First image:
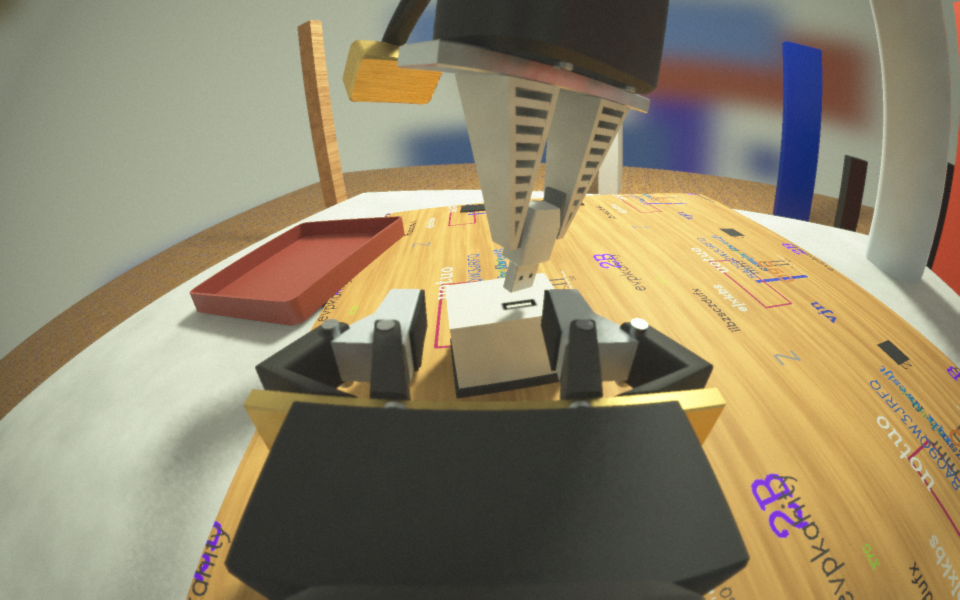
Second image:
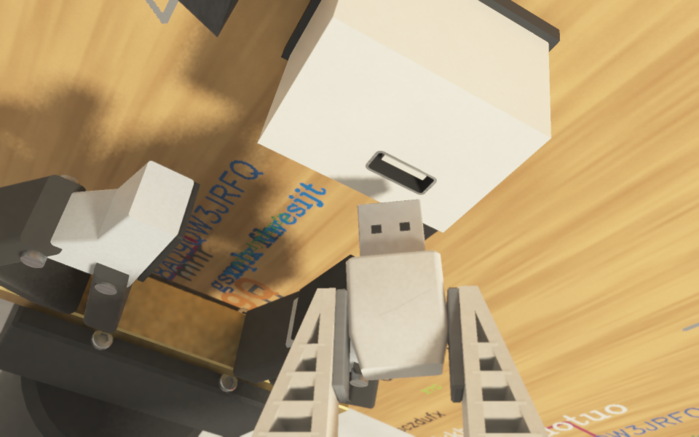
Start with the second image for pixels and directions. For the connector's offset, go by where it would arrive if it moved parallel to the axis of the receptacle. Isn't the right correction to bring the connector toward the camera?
Yes
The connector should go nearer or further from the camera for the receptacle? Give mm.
Nearer, 1.1 mm.
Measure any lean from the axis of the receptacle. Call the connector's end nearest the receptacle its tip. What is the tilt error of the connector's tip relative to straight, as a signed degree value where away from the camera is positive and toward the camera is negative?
-11°
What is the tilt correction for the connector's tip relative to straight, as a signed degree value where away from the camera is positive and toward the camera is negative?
+11°
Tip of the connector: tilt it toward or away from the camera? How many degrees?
Away, 11°
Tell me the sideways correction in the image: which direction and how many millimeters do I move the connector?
Right, 1.2 mm
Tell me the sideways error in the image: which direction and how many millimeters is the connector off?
Left, 1.2 mm
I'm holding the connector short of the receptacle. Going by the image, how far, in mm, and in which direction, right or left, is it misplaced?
1.2 mm, left
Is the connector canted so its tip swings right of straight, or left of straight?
Left
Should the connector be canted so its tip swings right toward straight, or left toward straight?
Right
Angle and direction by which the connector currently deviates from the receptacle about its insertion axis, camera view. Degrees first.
33° counterclockwise
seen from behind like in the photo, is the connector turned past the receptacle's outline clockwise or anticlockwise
anticlockwise
